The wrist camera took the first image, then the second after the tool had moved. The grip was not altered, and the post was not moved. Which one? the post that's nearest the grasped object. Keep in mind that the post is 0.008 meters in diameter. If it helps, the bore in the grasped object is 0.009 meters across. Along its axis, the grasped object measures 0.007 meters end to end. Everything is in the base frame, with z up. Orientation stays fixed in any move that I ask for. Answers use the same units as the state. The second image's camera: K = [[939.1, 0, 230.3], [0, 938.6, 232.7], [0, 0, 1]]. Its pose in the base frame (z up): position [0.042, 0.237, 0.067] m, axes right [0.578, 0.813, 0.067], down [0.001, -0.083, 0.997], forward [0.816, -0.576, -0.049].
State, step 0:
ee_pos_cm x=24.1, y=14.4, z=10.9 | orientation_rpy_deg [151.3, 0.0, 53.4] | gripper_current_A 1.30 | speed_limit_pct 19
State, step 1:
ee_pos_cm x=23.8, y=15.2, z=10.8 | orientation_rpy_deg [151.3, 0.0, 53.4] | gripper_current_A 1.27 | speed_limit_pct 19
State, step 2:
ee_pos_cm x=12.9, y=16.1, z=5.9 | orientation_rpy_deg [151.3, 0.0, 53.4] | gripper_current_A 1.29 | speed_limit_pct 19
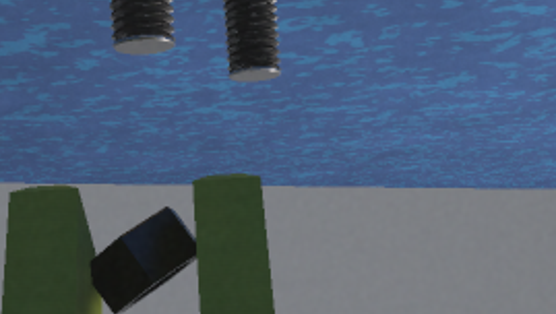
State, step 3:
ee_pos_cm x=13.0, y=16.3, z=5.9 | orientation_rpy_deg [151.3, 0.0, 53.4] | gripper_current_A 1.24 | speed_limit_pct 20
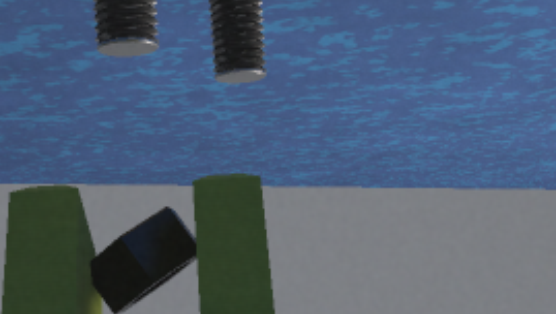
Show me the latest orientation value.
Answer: [151.3, 0.0, 53.4]
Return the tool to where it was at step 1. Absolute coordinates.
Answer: x=23.8, y=15.2, z=10.8
